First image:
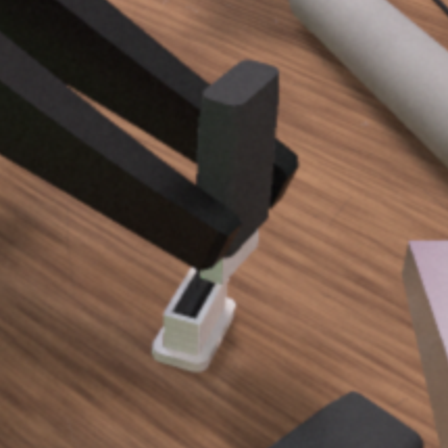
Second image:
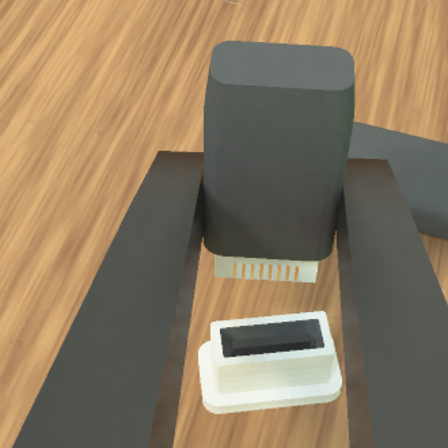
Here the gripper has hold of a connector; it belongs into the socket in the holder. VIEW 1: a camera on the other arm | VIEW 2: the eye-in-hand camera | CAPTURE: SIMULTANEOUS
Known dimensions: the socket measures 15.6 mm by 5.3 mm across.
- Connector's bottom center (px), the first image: [229, 261]
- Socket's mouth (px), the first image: [196, 293]
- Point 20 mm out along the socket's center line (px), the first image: [201, 212]
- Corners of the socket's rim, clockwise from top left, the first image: [197, 268], [221, 274], [196, 319], [171, 312]
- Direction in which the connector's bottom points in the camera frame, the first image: [-0.01, 0.83, 0.56]
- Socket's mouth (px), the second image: [271, 337]
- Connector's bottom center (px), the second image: [265, 267]
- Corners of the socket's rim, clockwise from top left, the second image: [219, 328], [318, 318], [325, 347], [223, 358]
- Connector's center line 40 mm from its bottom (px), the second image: [282, 67]
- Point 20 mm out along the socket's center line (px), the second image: [278, 257]
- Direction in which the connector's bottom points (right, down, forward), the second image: [-0.04, 0.70, 0.71]
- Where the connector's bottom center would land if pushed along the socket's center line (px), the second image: [262, 304]
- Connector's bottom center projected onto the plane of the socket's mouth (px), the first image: [226, 299]

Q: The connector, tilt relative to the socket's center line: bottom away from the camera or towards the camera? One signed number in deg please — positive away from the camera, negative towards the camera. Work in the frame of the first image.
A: 1

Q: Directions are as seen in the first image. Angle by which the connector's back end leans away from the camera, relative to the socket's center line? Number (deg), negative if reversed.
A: -1

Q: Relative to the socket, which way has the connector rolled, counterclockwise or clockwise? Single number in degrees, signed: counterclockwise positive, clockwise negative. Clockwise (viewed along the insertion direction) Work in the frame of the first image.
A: -10

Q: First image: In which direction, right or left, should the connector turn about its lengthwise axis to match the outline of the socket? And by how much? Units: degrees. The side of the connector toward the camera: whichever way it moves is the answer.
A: Right, 10°

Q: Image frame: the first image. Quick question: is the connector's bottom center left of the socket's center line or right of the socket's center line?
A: Right

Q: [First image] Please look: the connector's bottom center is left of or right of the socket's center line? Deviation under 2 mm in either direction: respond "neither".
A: Right

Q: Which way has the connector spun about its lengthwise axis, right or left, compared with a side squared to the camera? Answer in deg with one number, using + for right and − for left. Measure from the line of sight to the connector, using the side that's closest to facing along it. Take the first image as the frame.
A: -26

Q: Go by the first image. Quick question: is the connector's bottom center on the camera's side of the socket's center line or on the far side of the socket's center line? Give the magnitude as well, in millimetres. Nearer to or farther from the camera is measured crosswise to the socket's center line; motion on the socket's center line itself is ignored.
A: Camera's side, 1.3 mm

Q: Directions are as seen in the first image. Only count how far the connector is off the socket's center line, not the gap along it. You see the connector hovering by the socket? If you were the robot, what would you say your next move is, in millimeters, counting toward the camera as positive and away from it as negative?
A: -1.3 mm

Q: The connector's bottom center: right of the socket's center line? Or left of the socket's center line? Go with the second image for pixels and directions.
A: Left

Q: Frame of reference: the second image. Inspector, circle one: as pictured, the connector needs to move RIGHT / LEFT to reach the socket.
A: Right

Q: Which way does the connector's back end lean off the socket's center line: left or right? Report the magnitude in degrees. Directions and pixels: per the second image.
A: Right, 1°
